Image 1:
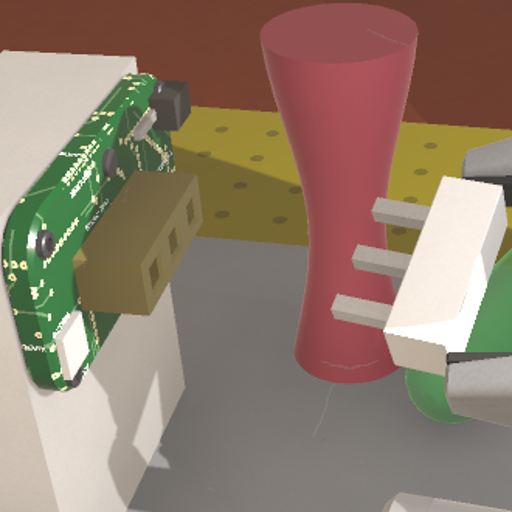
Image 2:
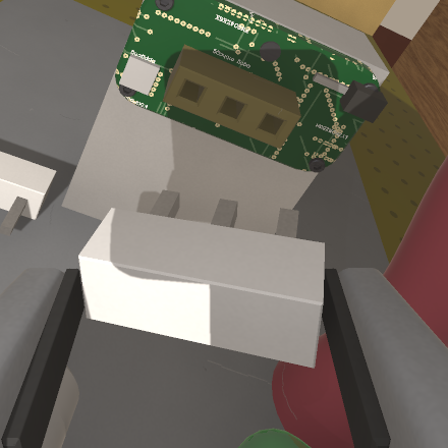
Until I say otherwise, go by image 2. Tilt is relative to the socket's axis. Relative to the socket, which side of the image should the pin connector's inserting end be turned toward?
Left
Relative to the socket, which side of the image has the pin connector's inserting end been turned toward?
Right
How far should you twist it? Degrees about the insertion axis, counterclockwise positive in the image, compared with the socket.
-25
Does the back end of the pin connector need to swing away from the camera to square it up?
Yes
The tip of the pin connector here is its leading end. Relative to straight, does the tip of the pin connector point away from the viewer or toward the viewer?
away
